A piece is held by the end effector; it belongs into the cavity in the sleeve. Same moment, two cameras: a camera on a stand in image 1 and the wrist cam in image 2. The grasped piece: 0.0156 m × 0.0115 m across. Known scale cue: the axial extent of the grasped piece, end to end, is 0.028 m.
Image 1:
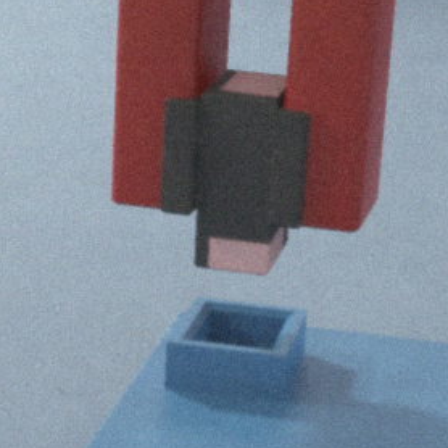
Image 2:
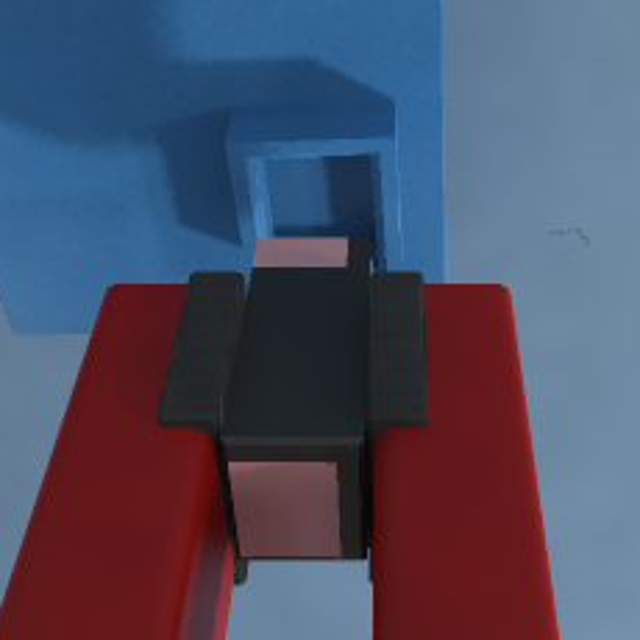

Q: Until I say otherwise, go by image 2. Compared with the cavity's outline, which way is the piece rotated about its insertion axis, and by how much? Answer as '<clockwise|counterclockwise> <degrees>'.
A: clockwise 3

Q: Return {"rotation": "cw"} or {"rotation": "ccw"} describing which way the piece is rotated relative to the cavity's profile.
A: {"rotation": "cw"}

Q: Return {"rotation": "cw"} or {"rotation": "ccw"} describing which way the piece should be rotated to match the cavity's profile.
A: {"rotation": "ccw"}

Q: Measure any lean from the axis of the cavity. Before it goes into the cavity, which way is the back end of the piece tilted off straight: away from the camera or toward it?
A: The back end is tilted 4° toward the camera.

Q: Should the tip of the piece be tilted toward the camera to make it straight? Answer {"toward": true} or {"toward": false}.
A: {"toward": true}

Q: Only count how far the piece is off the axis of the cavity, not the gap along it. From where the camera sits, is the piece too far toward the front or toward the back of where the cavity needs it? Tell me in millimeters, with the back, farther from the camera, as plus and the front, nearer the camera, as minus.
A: +0.7 mm

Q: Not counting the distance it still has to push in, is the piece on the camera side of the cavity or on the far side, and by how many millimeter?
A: On the far side, 0.7 mm.
